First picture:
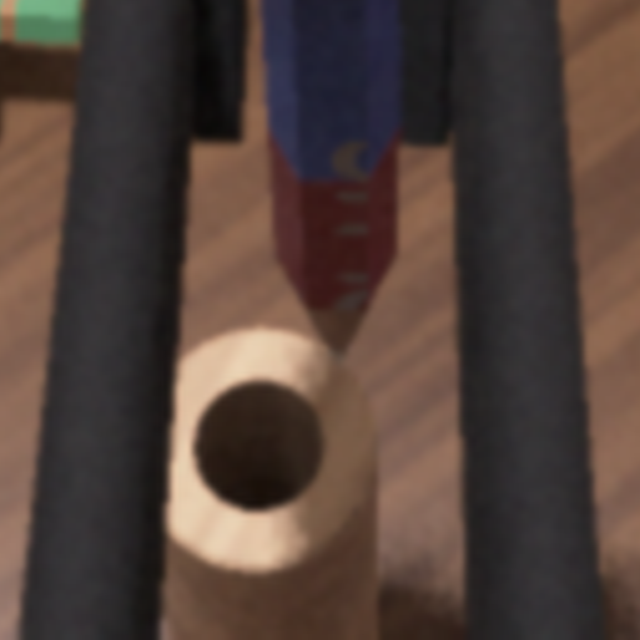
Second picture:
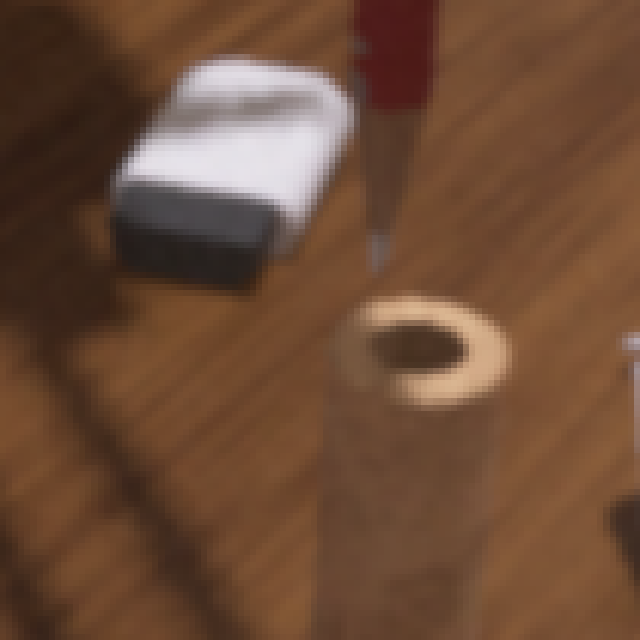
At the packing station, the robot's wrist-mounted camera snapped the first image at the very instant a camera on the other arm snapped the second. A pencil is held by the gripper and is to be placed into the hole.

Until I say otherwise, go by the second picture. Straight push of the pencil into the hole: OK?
No. Shift the pencil 4 mm to the right and 5 mm further from the camera. Then slide it straight in.
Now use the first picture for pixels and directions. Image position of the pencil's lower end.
(338, 359)
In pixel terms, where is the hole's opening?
(258, 445)
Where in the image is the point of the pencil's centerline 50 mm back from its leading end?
(331, 44)
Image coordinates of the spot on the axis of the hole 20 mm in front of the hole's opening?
(249, 342)
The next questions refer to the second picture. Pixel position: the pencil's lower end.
(377, 271)
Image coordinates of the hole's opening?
(418, 347)
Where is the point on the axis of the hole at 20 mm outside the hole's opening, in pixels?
(435, 165)
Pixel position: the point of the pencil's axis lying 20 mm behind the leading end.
(392, 75)
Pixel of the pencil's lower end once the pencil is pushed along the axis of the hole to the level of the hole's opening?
(370, 370)
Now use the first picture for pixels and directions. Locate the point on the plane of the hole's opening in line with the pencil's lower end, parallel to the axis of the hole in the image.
(339, 415)
